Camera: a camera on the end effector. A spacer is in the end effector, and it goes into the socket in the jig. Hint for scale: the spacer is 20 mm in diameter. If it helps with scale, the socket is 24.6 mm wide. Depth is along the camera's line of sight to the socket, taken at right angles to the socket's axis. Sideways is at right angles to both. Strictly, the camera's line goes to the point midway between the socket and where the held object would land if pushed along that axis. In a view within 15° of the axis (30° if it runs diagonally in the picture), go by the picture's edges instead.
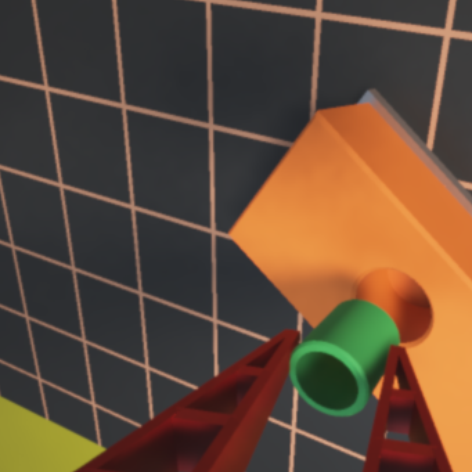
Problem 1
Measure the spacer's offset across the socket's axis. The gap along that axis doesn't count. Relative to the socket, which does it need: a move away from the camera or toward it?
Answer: away
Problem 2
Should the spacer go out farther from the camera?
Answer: Yes
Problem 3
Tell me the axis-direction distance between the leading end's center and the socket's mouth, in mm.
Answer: 16.5 mm
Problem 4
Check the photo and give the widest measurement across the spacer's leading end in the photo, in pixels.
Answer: 77 px
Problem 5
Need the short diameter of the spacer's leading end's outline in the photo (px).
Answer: 58 px
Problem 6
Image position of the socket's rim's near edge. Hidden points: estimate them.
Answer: [413, 283]
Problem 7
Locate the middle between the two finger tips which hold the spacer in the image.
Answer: [344, 346]
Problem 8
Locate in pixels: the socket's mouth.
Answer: [390, 309]
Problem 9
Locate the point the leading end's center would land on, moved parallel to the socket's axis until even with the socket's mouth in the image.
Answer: [391, 302]
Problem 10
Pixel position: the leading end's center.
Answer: [363, 333]
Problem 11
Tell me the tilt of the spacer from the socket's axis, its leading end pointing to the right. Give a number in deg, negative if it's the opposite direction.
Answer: -2.8
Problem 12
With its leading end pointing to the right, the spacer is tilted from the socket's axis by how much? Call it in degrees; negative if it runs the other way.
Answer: -2.8
